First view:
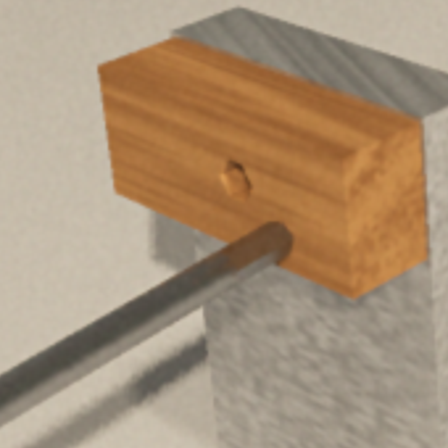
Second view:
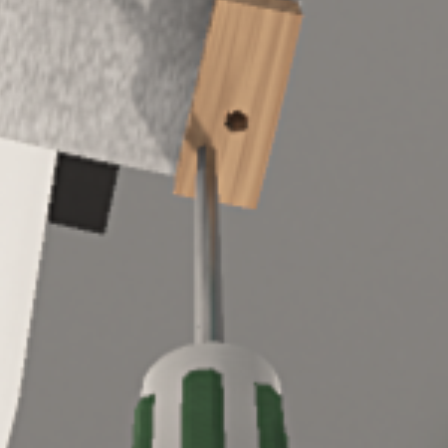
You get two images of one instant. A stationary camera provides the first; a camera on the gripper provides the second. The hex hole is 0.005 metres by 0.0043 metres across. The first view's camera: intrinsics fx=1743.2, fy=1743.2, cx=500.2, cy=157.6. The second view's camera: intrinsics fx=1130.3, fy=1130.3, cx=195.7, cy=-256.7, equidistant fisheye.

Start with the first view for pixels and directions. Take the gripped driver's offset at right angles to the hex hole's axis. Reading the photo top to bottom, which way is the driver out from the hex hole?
Toward the bottom

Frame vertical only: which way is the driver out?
Toward the bottom

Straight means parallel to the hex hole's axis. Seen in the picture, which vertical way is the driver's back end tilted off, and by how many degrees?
Down, 3°

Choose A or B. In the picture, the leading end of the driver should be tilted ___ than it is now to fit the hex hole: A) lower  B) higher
A

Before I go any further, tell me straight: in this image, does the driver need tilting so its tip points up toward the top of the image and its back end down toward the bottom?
No

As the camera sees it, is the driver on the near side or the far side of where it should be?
the near side

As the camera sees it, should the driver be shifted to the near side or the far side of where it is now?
the far side

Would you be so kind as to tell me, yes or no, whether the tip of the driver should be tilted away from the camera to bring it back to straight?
No
